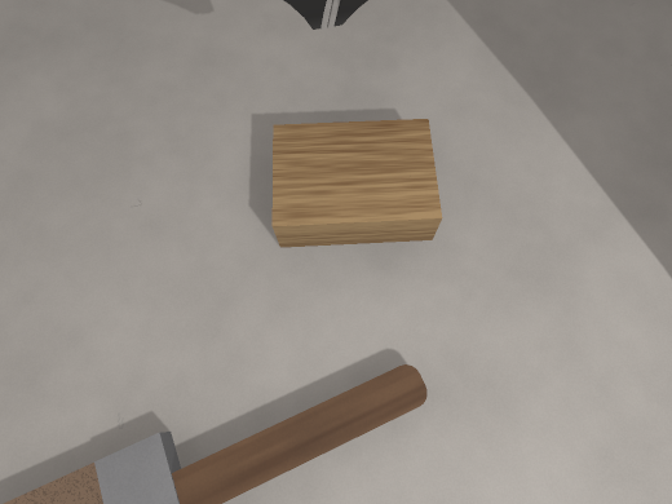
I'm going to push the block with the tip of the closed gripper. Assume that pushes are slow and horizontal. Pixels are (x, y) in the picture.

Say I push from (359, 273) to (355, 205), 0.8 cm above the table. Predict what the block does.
It slides along with almost no turn.

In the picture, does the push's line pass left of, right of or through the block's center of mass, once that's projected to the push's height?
Through it

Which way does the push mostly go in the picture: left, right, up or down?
up
